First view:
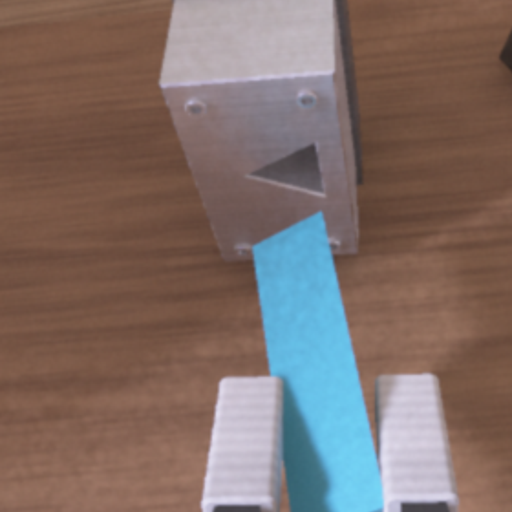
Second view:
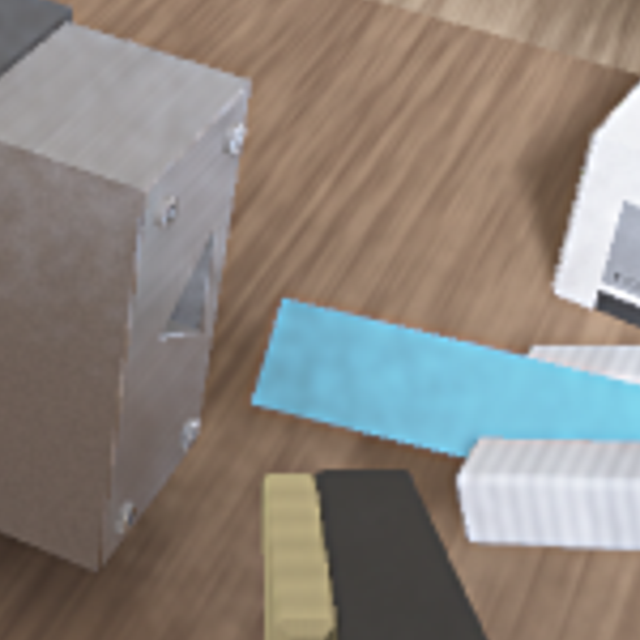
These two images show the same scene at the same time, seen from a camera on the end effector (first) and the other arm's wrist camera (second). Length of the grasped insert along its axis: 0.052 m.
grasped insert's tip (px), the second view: (266, 367)
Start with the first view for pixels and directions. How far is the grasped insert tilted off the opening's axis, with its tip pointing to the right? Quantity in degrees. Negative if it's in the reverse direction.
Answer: -10
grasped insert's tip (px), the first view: (299, 238)
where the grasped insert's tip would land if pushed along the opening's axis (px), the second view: (187, 337)
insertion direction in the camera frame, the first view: [-0.01, -0.73, 0.69]
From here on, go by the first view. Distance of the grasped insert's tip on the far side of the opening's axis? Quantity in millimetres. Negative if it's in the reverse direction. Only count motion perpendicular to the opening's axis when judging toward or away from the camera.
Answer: +6.4
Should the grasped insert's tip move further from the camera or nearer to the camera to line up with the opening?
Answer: nearer
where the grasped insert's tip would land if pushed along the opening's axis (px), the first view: (300, 191)
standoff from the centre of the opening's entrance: 11.2 mm
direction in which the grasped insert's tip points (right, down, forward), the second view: [-0.96, -0.22, 0.19]
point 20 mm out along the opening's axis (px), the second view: (337, 350)
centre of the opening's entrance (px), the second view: (193, 297)
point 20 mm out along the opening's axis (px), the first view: (293, 260)
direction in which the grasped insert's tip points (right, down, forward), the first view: [-0.18, -0.70, 0.69]
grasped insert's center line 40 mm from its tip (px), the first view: (338, 445)
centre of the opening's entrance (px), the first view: (295, 172)
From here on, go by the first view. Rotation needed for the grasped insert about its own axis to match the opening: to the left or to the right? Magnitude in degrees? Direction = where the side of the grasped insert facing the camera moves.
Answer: left, 5 degrees
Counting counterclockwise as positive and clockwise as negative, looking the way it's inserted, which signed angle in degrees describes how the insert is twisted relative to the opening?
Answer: -5°
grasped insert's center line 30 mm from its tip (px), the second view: (498, 424)
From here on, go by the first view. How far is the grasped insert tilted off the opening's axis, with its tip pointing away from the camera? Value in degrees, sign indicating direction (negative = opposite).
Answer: +2
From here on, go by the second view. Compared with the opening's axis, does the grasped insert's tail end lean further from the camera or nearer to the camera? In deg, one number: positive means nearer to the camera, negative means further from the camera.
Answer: -8
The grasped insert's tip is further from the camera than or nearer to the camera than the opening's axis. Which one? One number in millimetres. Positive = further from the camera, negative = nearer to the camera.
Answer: +4.0
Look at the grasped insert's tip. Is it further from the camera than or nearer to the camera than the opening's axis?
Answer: further
